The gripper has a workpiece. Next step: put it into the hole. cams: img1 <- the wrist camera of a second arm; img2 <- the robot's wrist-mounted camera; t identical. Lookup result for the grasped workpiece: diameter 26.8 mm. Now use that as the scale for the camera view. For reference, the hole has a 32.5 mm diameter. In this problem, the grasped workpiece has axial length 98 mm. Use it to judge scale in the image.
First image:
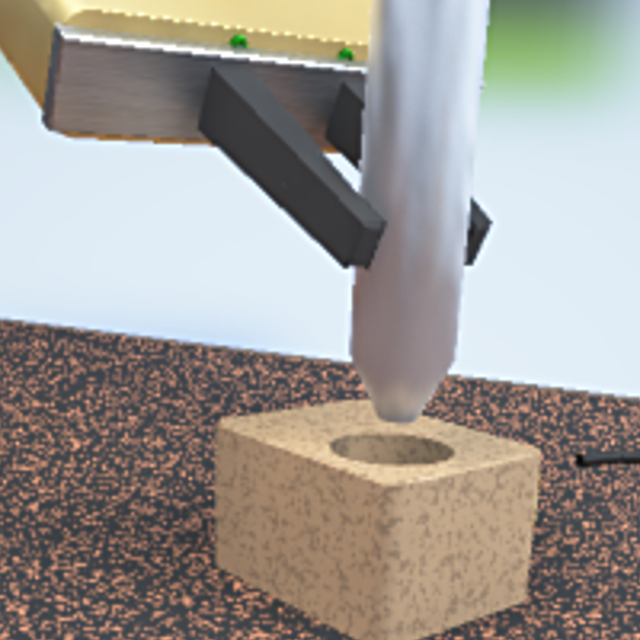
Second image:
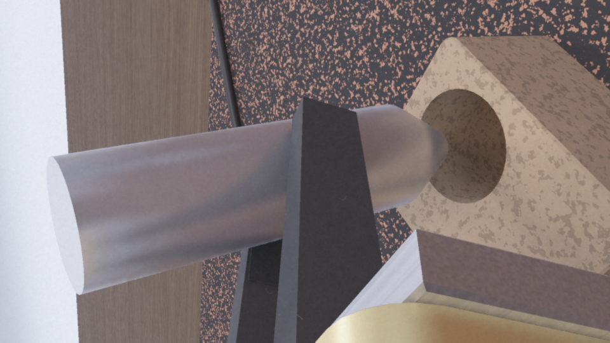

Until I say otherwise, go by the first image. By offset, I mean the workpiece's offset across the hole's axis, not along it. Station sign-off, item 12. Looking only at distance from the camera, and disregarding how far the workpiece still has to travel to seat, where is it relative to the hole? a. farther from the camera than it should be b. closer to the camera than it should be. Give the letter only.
b
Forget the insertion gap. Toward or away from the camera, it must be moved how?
Away from the camera
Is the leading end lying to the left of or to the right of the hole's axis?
right
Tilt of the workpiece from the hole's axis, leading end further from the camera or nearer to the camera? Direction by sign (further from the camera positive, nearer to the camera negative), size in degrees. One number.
-3
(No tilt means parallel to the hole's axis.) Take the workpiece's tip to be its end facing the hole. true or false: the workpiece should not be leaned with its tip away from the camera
false
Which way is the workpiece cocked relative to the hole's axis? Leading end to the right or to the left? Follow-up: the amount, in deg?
left, 1°
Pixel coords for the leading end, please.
[396, 419]
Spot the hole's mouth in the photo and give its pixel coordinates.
[391, 448]
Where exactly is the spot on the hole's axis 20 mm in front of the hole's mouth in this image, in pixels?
[396, 371]
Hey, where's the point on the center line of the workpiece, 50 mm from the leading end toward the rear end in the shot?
[413, 214]
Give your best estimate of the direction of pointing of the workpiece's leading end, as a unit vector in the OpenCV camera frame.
[-0.07, 0.95, 0.30]
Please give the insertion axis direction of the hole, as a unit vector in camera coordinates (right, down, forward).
[-0.04, 0.94, 0.34]
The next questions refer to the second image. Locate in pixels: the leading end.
[435, 145]
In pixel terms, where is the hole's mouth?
[458, 146]
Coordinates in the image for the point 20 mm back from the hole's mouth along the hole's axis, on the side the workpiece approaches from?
[405, 155]
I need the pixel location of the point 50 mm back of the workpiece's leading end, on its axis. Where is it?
[279, 179]
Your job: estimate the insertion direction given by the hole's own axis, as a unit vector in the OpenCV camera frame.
[0.83, -0.13, 0.54]
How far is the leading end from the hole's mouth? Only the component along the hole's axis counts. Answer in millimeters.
7.9 mm
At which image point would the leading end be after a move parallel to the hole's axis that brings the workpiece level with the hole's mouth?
[455, 142]
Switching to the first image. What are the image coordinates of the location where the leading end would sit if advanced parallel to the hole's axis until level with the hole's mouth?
[395, 450]
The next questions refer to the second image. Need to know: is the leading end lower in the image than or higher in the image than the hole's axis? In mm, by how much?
higher, 1.2 mm
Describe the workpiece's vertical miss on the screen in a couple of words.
Too far up
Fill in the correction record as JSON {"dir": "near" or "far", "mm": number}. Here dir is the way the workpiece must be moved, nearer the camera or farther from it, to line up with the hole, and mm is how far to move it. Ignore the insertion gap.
{"dir": "near", "mm": 0.8}
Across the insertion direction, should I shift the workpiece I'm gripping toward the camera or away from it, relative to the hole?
I should shift it toward the camera.
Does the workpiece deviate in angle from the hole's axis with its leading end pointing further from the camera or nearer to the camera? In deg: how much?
nearer, 1°
